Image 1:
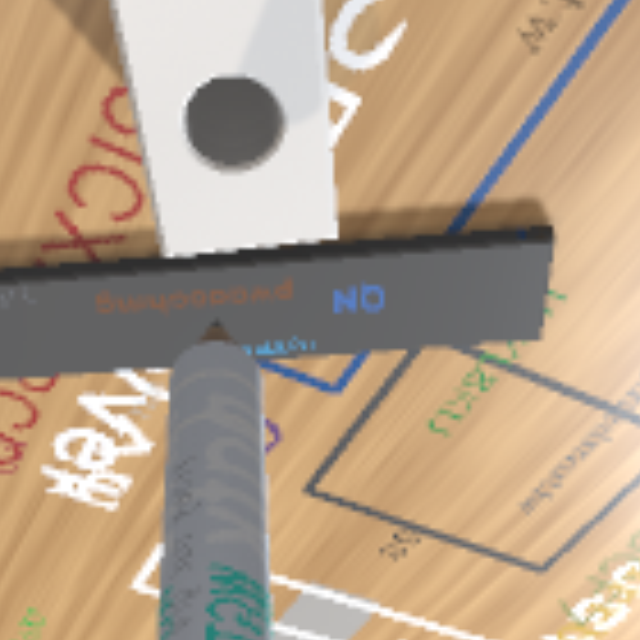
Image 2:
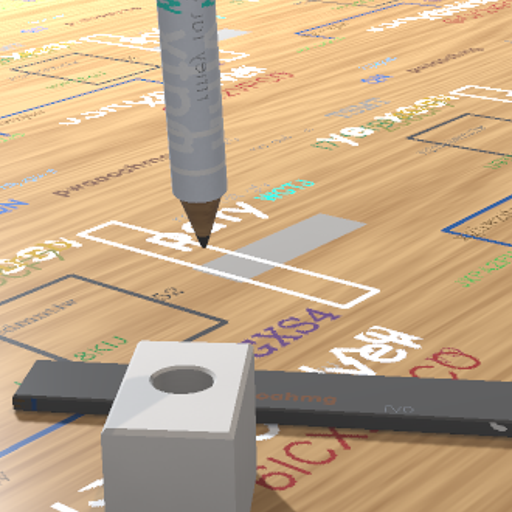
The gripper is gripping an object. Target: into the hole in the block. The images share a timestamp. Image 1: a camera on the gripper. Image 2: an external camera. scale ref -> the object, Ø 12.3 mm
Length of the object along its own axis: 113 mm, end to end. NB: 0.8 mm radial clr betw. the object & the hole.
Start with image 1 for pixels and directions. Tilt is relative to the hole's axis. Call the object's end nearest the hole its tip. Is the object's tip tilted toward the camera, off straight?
No.
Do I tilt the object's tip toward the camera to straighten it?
Yes.
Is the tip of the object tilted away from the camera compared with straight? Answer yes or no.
yes
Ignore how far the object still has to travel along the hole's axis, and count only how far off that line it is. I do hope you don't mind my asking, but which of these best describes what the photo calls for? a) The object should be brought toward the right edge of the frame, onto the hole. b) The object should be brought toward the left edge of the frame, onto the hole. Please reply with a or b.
a
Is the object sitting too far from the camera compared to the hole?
Yes
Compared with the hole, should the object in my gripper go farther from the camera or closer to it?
It should go closer to the camera.
